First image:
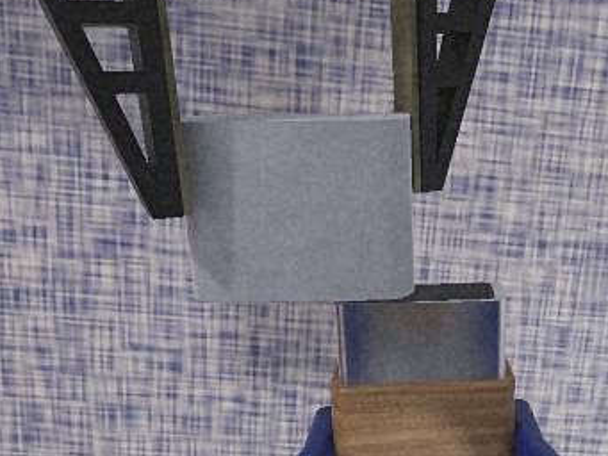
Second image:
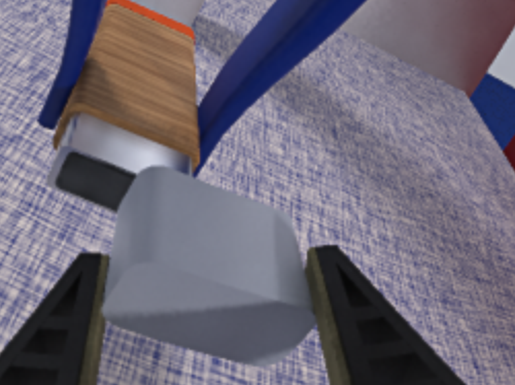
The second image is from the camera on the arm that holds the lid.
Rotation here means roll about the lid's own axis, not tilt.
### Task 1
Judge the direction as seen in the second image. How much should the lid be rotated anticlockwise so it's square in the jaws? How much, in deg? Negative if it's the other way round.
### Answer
28

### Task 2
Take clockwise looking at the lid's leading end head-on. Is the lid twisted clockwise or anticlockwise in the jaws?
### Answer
anticlockwise

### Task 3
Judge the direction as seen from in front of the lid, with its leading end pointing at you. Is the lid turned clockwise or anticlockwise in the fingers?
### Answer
anticlockwise

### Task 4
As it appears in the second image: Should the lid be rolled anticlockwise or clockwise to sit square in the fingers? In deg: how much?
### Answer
28° anticlockwise
